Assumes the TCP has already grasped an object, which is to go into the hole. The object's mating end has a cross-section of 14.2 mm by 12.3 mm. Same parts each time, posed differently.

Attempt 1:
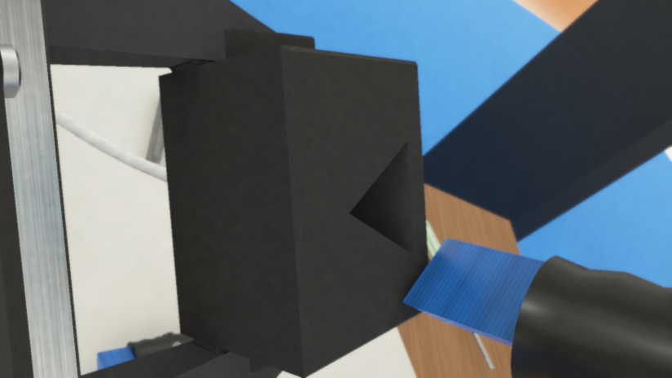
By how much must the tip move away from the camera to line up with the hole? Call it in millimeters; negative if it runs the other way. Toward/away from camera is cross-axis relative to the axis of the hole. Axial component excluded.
-10.7
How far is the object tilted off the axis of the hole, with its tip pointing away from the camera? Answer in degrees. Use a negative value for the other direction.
-2
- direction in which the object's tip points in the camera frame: [-0.73, -0.14, 0.67]

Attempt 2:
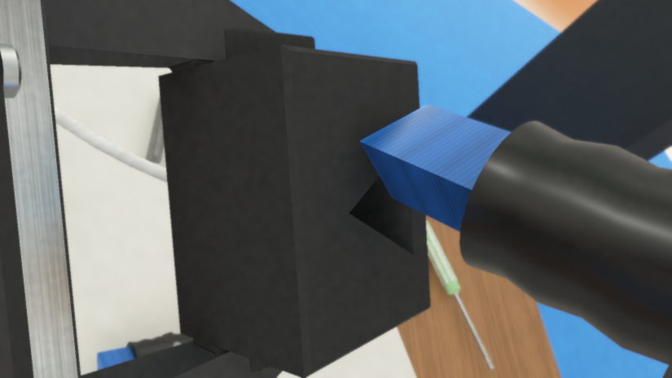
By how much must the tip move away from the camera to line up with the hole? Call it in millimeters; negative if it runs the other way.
4.0
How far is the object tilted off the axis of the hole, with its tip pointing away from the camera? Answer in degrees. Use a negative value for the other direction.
0
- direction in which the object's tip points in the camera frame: [-0.68, -0.36, 0.63]

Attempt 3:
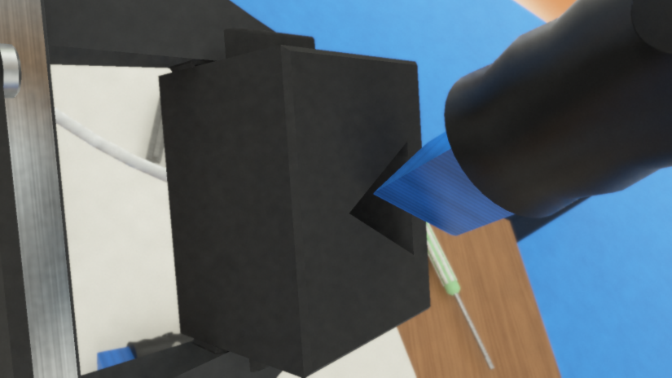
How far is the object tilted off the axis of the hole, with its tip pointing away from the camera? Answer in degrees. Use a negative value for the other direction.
17
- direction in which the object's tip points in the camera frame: [-0.48, 0.36, 0.80]

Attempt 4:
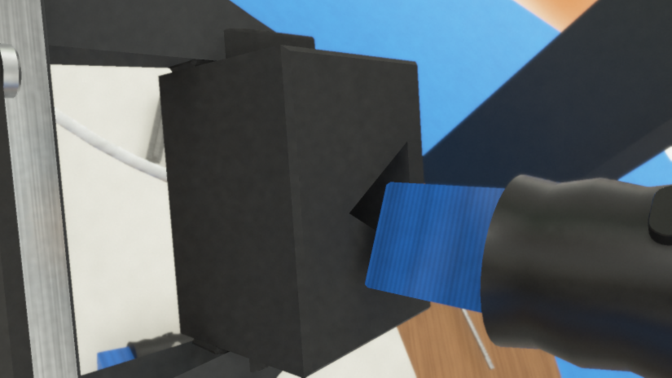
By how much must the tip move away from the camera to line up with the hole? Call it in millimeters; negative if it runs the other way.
3.1
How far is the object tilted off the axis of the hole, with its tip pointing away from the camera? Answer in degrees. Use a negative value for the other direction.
-2
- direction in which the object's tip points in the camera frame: [-0.75, -0.04, 0.66]

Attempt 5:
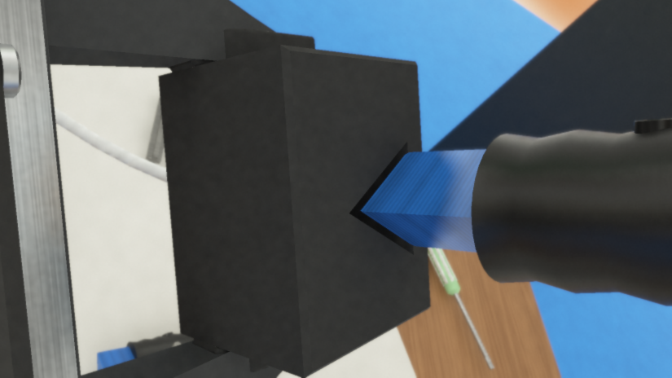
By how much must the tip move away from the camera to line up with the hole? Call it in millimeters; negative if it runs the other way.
0.0
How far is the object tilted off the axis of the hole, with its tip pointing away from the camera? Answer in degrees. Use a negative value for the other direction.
0
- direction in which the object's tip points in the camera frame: [-0.73, 0.01, 0.68]

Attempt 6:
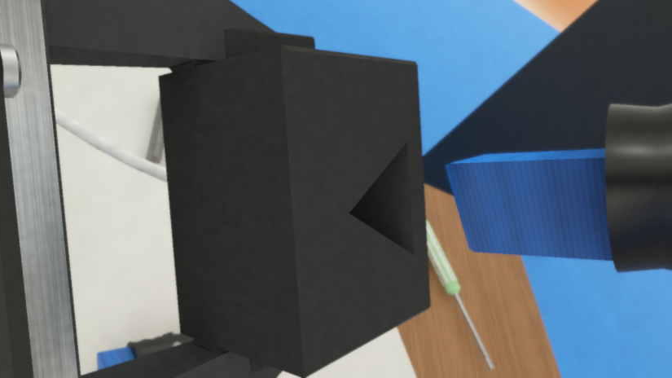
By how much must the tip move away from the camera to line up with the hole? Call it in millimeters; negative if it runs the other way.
0.1
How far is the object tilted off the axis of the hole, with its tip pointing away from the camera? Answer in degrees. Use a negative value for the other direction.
-7
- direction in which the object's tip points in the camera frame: [-0.81, 0.03, 0.59]

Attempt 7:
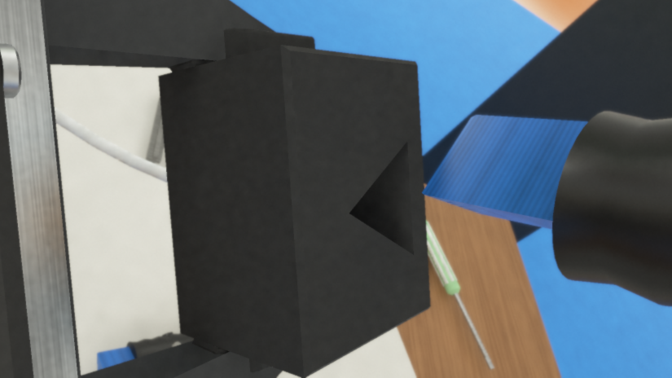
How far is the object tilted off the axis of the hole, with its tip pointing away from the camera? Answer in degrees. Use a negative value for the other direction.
4
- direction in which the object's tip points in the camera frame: [-0.67, -0.14, 0.73]

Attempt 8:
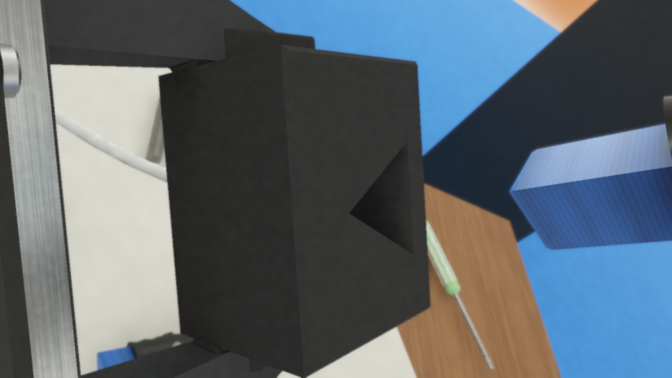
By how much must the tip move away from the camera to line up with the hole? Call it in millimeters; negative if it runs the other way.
-7.6
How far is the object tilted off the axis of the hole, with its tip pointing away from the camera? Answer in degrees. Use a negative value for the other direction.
-3
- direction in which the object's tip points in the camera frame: [-0.76, 0.18, 0.63]
